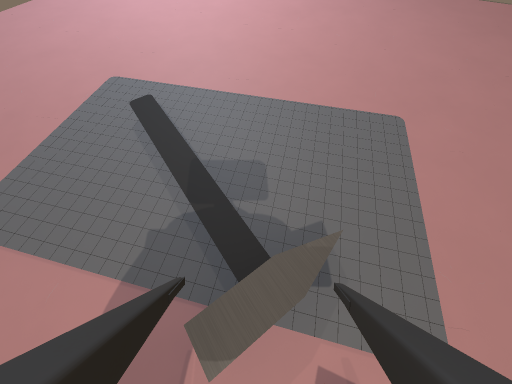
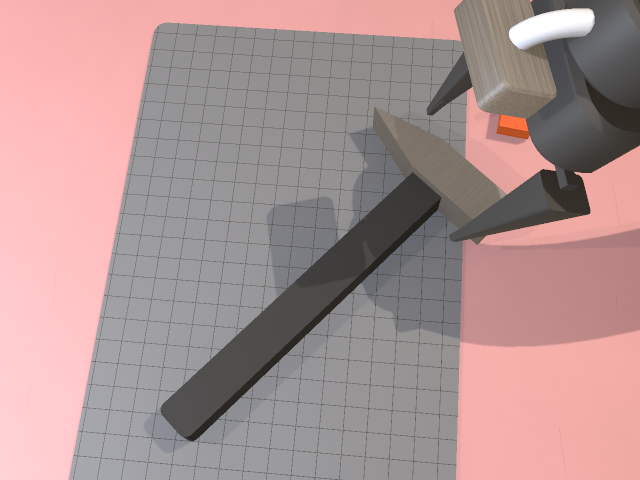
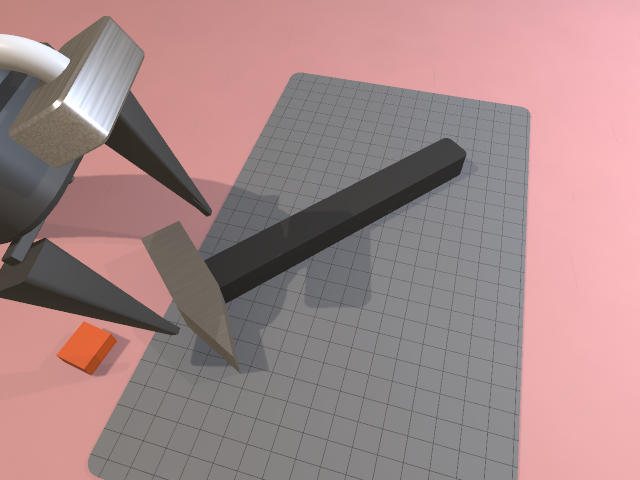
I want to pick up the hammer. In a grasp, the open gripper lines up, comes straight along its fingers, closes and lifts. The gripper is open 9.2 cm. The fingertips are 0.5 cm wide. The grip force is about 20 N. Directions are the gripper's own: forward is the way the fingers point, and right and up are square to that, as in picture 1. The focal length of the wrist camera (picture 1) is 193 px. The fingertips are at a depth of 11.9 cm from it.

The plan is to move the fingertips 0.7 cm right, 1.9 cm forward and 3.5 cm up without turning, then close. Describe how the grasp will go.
The fingers miss it, and close on air.

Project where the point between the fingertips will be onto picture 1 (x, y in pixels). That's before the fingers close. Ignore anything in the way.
(269, 222)

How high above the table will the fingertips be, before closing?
3.5 cm
